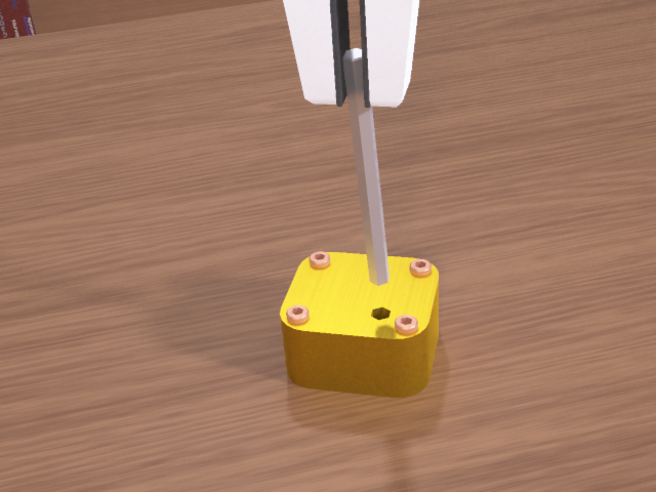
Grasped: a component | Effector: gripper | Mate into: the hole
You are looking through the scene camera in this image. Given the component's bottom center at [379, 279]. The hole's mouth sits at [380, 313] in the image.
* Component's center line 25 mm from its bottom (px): [371, 203]
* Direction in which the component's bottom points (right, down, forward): [0.12, 0.75, 0.65]
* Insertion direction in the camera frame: [0.07, 0.83, 0.56]
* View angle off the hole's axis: 52 degrees
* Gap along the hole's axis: 10.3 mm
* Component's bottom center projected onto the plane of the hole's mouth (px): [381, 311]
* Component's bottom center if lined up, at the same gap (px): [379, 281]
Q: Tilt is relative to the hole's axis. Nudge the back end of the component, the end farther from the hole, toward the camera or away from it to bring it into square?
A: Away from it
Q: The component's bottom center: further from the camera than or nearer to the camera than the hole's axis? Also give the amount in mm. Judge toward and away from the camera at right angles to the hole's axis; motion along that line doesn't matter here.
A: 0.9 mm further
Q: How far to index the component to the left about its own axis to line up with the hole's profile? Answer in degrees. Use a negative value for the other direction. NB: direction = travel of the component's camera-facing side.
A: 0
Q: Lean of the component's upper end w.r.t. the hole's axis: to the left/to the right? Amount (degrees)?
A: 3 degrees left
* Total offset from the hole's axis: 0.9 mm
